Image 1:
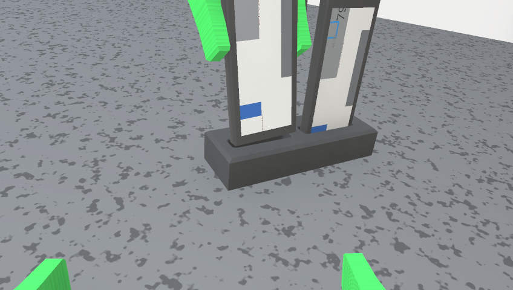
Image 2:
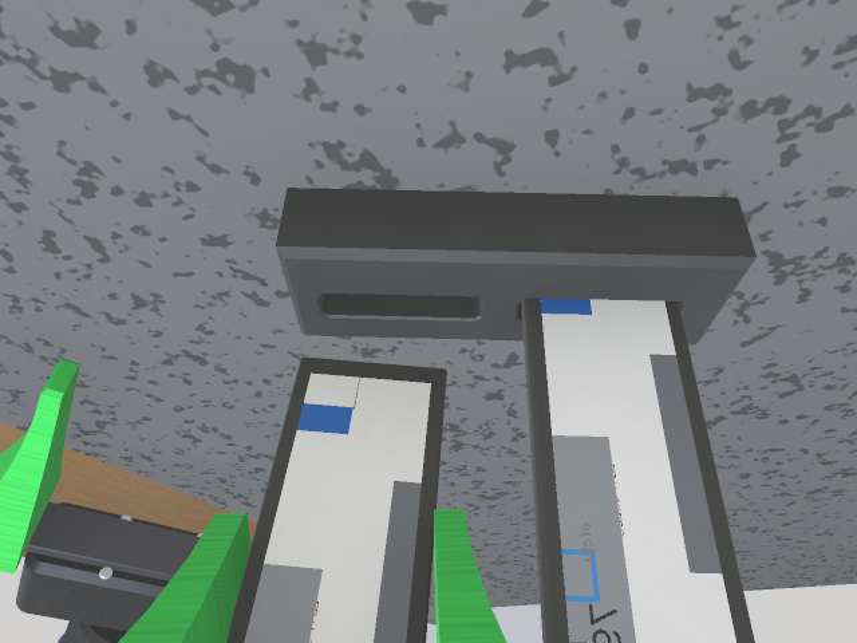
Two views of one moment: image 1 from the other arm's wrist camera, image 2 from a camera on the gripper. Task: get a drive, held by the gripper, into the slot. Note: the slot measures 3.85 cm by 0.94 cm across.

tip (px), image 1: (264, 136)
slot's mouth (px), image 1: (260, 137)
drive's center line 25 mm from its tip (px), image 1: (262, 90)
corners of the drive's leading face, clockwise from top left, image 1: (229, 141), (289, 127), (297, 131), (235, 146)
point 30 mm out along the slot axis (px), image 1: (265, 89)
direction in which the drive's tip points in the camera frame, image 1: [0.03, 0.91, 0.42]
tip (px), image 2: (374, 370)
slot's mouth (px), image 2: (401, 307)
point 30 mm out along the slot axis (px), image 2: (394, 423)
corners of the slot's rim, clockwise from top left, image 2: (318, 294), (482, 298), (480, 320), (323, 316)
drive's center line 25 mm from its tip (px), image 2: (359, 459)
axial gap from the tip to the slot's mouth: 9.6 mm
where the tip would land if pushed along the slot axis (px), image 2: (376, 338)
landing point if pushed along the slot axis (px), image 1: (262, 152)
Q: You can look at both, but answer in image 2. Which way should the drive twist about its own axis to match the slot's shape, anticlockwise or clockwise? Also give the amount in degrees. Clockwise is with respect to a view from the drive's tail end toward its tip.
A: 1.0 degrees anticlockwise
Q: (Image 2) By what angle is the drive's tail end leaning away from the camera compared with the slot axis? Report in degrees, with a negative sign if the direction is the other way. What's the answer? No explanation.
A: -7.5
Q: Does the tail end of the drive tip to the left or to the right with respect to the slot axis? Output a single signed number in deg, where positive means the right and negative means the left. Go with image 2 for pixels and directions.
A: -3.9
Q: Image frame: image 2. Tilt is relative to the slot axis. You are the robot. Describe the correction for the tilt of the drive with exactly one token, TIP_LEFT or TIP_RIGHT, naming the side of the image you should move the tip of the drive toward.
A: TIP_LEFT
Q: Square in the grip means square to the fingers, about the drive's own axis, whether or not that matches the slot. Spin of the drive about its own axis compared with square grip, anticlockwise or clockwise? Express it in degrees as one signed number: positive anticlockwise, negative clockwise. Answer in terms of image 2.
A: -1.6
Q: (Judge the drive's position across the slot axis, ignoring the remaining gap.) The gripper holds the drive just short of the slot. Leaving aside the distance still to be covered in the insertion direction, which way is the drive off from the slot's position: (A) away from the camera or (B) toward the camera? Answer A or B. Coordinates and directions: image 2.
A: A
